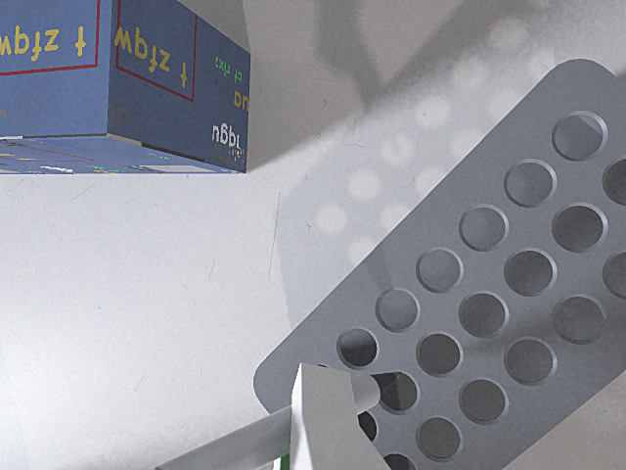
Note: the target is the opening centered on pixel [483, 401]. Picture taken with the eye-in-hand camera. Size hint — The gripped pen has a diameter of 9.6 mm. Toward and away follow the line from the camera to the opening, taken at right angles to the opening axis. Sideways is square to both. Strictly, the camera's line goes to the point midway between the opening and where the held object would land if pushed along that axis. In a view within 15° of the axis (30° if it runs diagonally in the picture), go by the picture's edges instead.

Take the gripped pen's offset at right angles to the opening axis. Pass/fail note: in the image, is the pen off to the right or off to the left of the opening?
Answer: Off to the left

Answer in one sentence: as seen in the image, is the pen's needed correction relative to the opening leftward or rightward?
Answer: Its needed correction is rightward.

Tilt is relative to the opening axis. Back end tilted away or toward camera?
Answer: away

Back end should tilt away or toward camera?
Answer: toward

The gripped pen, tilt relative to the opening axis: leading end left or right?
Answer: Right
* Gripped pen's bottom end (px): [400, 373]
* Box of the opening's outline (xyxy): [461, 380, 505, 422]
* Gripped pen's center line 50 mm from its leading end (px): [288, 429]
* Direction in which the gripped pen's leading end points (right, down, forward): [0.66, -0.07, 0.75]
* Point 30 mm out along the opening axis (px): [478, 434]
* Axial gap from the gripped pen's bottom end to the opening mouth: 10.3 mm
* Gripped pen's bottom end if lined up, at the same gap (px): [481, 411]
